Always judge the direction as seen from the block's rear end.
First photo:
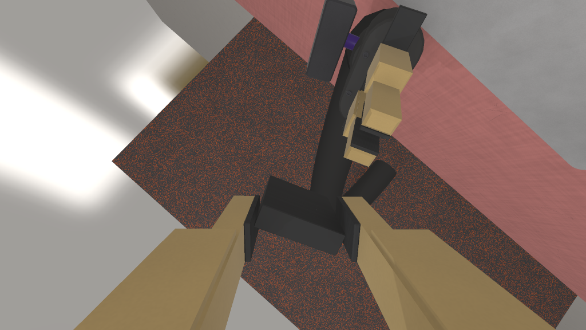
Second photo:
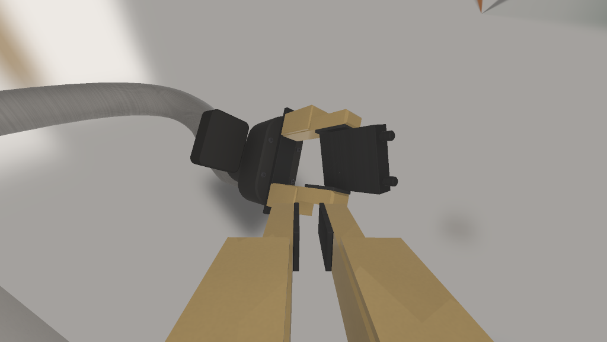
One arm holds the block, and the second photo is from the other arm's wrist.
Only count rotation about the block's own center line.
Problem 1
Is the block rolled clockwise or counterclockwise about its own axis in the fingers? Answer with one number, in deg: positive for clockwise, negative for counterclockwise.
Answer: 21
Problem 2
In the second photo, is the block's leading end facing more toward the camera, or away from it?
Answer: Toward
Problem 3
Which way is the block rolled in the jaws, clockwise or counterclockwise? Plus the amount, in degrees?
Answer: 21° clockwise
